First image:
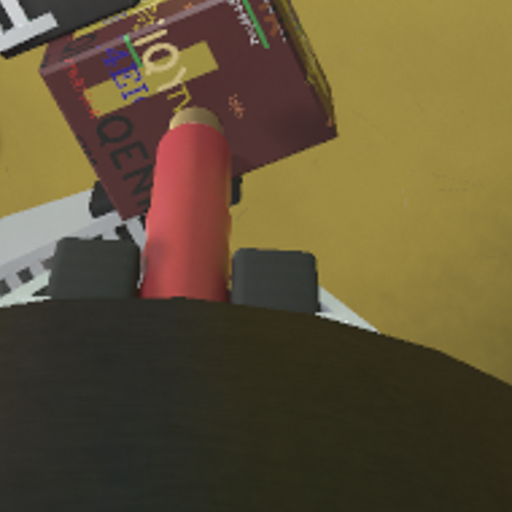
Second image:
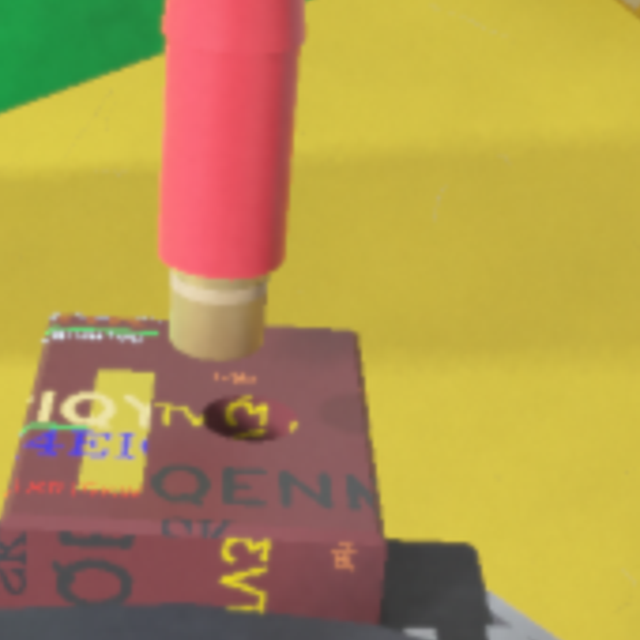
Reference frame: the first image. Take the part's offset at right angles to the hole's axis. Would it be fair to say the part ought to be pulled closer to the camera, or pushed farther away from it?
pushed
